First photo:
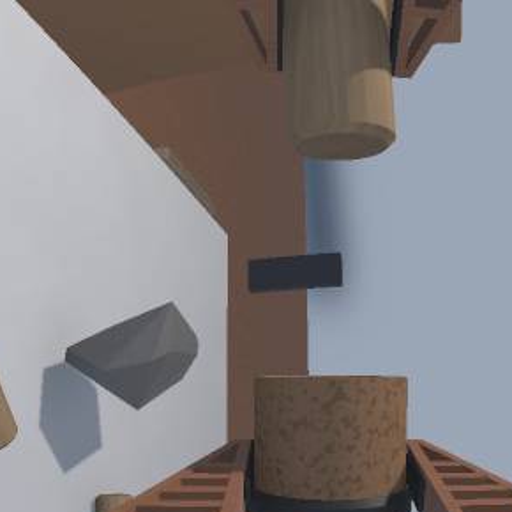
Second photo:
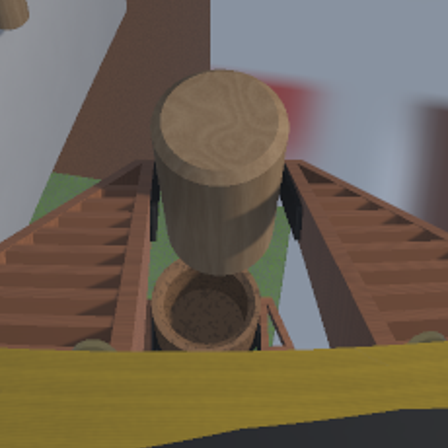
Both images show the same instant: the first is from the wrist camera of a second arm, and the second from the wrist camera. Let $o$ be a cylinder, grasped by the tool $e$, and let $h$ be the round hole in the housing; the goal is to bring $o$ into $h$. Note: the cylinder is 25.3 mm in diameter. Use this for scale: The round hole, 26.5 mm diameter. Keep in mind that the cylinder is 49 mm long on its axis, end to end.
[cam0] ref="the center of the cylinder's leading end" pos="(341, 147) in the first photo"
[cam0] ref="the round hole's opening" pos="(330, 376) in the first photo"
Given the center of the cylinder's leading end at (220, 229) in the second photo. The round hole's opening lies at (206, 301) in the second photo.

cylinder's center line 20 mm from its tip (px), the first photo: (337, 70)
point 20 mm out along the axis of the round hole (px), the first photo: (330, 286)
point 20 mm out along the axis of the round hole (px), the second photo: (207, 277)
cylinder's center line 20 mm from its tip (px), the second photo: (220, 191)
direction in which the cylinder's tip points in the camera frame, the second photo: [0.04, 0.51, 0.86]
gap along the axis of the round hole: 53 mm
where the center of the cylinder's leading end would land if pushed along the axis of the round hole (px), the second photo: (214, 303)
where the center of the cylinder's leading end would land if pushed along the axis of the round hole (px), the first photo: (342, 376)
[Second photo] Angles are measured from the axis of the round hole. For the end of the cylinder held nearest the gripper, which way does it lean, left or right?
left
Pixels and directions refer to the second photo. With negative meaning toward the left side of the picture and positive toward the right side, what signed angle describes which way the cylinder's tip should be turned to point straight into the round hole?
-1.8°
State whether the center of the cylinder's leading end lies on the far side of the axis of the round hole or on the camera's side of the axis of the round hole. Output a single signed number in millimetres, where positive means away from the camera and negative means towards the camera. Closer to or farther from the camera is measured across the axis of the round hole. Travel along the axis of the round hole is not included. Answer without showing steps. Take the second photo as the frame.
0
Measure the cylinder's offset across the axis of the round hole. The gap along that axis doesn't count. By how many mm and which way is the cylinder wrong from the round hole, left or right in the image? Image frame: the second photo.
3 mm right
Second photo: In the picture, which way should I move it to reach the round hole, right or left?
left
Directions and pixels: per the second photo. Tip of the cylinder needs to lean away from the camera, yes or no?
No
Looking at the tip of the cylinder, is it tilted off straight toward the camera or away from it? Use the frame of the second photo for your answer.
Away
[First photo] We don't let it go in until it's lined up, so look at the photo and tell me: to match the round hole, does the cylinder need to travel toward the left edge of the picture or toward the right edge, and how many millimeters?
Toward the left edge, 3 mm
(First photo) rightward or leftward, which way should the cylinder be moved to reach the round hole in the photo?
leftward
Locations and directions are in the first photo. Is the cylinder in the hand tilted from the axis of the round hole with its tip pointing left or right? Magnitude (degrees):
1.8 deg right
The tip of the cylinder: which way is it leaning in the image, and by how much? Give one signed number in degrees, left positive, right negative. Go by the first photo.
-1.8°
